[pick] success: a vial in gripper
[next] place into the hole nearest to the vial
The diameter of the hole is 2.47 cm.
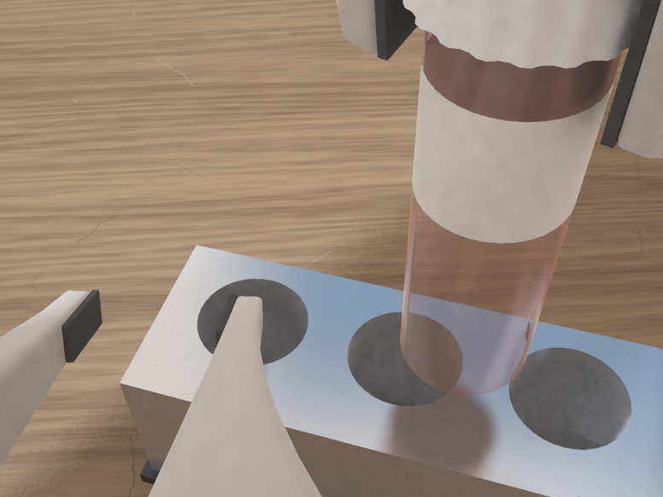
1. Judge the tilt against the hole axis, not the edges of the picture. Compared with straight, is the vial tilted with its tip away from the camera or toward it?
It's tilted with its tip away from the camera.
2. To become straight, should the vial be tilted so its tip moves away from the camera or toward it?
It should be tilted so its tip moves toward the camera.
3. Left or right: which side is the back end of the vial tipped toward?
Left
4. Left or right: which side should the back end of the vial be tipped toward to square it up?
Right
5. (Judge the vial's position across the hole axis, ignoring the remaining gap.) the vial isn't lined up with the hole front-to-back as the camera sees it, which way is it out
forward, toward the camera
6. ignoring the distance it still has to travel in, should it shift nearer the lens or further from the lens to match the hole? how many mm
further from the lens, 5.2 mm
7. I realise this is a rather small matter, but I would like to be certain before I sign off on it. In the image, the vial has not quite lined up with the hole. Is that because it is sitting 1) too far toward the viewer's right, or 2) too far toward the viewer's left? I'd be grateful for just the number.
1
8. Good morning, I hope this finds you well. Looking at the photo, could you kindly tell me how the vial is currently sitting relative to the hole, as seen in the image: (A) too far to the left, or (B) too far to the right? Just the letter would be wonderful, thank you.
B
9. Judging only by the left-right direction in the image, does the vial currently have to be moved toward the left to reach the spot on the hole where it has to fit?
Yes
